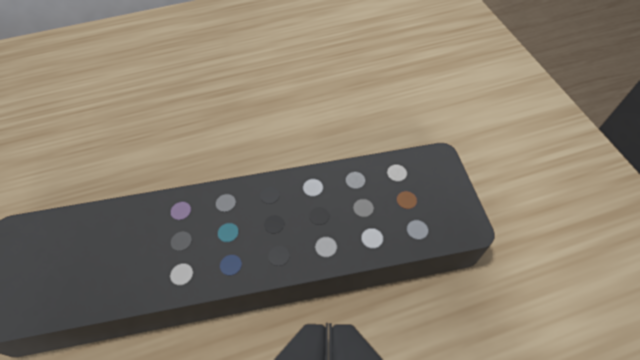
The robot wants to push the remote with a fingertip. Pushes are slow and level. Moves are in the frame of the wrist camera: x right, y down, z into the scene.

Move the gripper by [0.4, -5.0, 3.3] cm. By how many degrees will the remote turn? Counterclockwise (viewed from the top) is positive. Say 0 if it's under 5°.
28

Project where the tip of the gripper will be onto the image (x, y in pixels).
[336, 178]

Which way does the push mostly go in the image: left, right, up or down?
up

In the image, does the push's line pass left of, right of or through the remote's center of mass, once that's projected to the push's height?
Right of it
